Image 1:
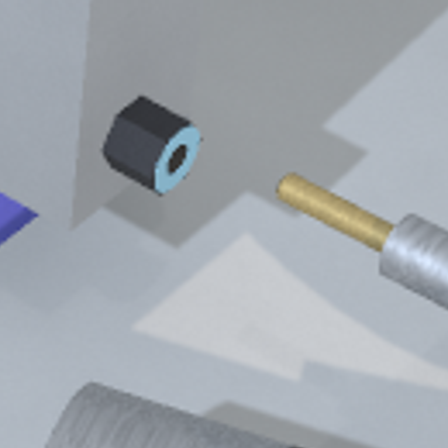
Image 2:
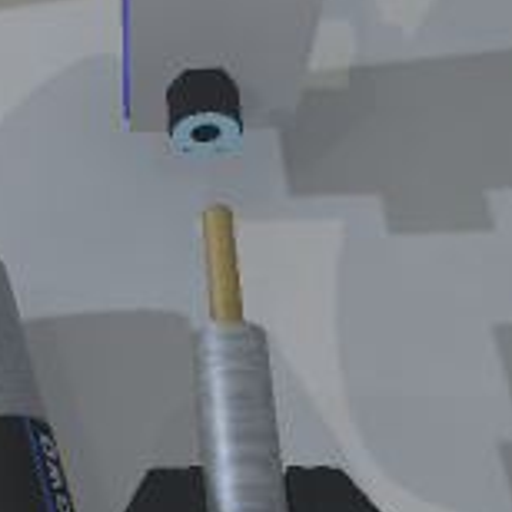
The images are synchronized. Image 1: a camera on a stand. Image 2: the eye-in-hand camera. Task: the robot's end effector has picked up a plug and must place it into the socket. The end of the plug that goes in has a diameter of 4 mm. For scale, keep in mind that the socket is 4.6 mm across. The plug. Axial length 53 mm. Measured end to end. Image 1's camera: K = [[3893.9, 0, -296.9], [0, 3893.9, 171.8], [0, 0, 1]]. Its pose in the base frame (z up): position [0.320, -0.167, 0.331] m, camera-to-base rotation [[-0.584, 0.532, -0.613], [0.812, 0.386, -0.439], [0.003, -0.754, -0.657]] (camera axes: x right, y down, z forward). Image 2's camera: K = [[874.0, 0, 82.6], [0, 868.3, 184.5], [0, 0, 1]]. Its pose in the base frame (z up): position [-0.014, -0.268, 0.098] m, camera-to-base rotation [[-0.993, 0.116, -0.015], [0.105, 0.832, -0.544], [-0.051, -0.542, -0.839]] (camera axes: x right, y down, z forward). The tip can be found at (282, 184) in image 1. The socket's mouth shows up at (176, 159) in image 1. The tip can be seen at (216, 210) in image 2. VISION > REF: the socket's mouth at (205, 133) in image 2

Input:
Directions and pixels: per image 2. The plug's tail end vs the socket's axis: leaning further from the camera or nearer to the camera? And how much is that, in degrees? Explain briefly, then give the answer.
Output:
Tip at (216, 210)
30 mm back along its center line: (238, 434)
If it were straight, that would be at (236, 435)
The difference has a component of 1.8 px nearer to the camera
At about 2.63 px/mm, that's 1.8 / 2.63 = 0.7 mm
Its tail end leans asin(0.7 / 30) = 1° that way, so its tip points further from the camera
Answer: Nearer, 1°

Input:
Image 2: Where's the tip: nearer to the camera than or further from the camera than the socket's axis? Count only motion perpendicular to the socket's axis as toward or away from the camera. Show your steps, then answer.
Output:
Image 2: tip at (216, 210), socket at (205, 133)
Image 1: tip at (282, 184), socket at (176, 159)
Let g be the gap along the axis, d the offset away from image 2's camera, and s the offset to the right in image 2
s ≈ 0.5 mm
In image 2 it looks 10.3 mm out along the axis: 0.81 g + 0.59 d = 10.3
In image 1 it looks -3.8 mm across the axis (down is positive): 0.61 d - 0.79 s = -3.8
Solving: g = 16.8 mm, d = -5.6 mm
Answer: Nearer

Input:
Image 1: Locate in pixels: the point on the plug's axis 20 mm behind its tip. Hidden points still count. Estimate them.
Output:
(411, 251)

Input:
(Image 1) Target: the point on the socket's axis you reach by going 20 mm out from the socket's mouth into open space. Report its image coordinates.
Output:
(300, 227)

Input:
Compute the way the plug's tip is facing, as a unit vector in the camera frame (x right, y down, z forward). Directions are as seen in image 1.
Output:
[-0.74, -0.42, 0.52]

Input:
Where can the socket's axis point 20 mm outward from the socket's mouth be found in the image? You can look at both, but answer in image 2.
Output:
(216, 252)

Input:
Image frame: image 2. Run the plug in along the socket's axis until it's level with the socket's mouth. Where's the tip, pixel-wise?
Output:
(207, 110)

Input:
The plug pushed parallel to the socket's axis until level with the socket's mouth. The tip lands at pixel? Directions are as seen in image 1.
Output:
(179, 128)
